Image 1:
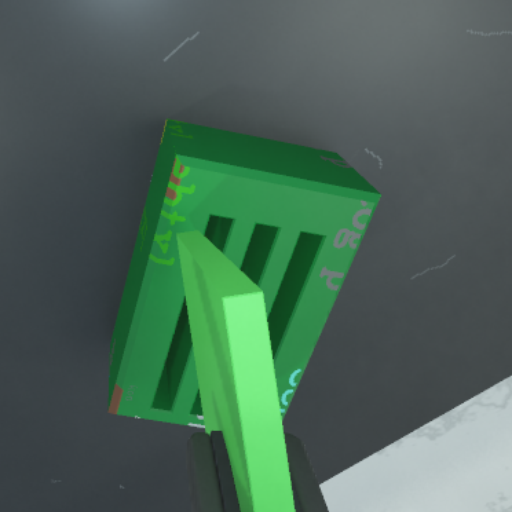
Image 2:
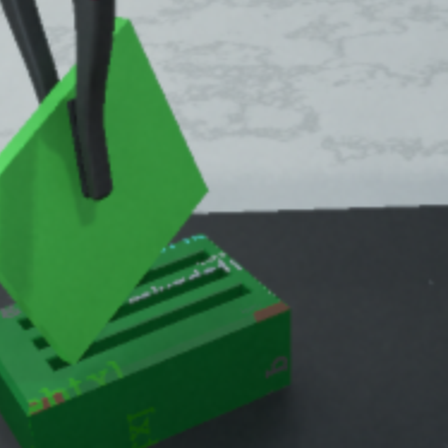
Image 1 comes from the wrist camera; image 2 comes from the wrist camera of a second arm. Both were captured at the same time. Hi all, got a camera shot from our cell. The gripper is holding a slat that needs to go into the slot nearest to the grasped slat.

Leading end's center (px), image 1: [206, 365]
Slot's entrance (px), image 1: [189, 322]
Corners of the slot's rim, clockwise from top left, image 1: [210, 215], [233, 220], [170, 412], [151, 409]
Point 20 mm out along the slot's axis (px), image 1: [198, 376]
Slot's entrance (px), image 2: [151, 324]
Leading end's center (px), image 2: [136, 274]
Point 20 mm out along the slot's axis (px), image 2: [144, 268]
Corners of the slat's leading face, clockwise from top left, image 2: [195, 187], [209, 191], [74, 365], [61, 359]
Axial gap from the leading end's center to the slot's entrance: 17.8 mm
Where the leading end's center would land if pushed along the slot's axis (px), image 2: [143, 323]
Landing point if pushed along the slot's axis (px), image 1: [197, 318]
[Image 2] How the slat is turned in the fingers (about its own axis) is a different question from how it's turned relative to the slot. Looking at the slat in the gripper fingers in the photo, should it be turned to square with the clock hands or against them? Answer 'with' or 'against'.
with
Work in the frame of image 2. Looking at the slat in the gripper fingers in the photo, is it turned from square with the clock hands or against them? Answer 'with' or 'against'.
against
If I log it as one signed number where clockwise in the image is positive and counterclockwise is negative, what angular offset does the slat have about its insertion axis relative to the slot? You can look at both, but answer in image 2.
-20°
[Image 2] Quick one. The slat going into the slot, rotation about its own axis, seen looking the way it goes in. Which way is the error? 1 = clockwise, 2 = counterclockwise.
2
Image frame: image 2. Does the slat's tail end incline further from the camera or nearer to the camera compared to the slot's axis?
Nearer
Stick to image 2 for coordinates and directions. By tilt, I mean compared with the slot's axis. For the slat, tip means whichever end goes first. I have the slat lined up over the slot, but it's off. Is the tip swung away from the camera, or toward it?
Away from the camera.
